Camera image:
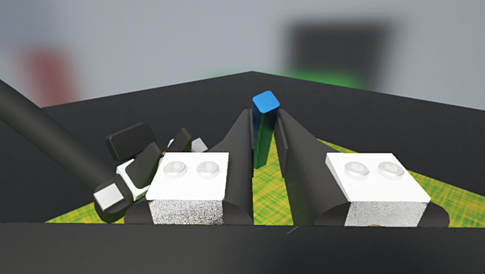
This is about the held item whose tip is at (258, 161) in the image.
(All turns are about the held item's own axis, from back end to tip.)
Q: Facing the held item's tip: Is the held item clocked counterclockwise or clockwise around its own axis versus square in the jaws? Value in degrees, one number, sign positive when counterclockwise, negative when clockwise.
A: -28

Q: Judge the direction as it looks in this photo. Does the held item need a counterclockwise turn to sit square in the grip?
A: No
